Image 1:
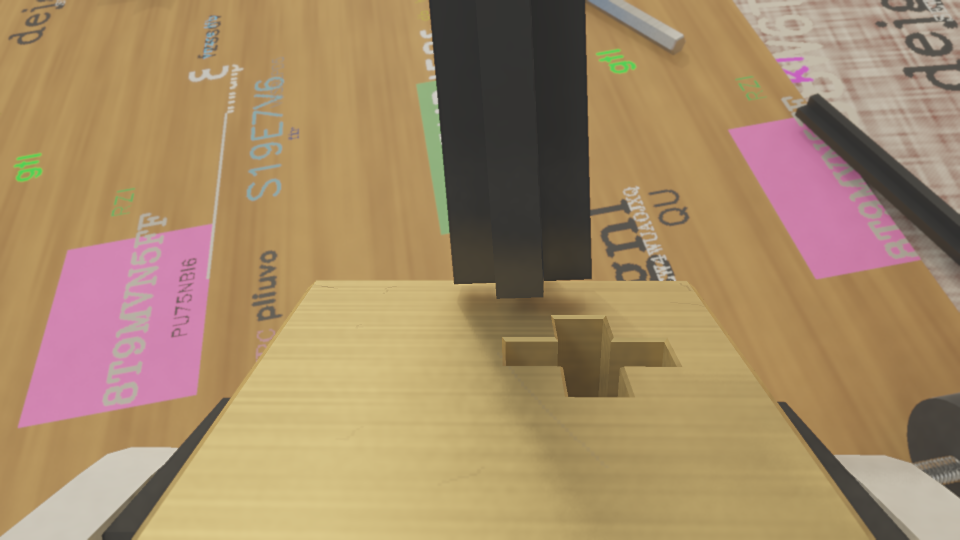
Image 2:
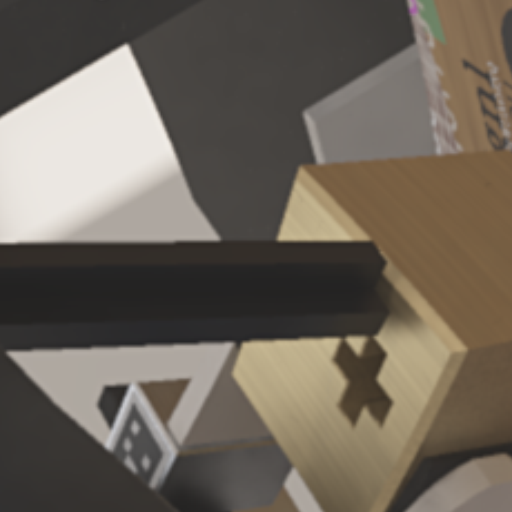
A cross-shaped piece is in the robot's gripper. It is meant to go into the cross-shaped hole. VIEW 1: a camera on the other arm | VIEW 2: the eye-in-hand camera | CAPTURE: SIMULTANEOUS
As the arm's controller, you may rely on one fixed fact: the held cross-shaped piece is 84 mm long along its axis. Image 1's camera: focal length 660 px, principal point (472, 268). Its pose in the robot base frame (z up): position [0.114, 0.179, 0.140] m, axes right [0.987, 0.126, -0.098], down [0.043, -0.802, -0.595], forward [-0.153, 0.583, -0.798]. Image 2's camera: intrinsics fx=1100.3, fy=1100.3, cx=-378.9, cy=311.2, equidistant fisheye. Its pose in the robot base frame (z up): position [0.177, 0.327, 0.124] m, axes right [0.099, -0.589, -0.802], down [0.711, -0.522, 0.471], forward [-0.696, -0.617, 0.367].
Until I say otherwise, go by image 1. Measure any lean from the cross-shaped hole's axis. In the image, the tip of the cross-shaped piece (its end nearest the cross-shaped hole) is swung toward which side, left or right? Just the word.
right
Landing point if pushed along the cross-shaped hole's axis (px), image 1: (522, 292)
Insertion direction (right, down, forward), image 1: [0.01, 0.93, 0.36]
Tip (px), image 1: (523, 275)
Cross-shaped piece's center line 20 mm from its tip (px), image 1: (509, 30)
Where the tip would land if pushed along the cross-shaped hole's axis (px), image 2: (371, 288)
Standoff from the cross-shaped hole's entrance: 1.7 mm
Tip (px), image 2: (361, 289)

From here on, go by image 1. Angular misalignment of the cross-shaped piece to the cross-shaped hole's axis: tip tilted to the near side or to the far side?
Near side
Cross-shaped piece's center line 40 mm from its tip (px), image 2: (63, 296)

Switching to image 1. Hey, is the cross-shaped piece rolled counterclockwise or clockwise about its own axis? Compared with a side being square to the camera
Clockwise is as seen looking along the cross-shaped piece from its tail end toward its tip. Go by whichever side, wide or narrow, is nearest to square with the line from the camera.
Clockwise
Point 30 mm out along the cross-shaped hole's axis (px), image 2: (157, 419)
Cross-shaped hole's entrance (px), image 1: (587, 351)

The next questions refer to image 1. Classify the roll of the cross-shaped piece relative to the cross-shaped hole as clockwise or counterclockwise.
Clockwise

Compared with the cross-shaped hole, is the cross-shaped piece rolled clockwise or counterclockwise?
Clockwise

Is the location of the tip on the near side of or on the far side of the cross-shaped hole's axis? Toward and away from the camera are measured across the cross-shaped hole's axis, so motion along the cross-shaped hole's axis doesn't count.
Far side

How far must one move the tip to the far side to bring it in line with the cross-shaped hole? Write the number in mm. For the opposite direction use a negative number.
-10.3
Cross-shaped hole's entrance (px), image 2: (361, 381)
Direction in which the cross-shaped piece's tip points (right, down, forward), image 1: [0.08, 0.95, 0.29]
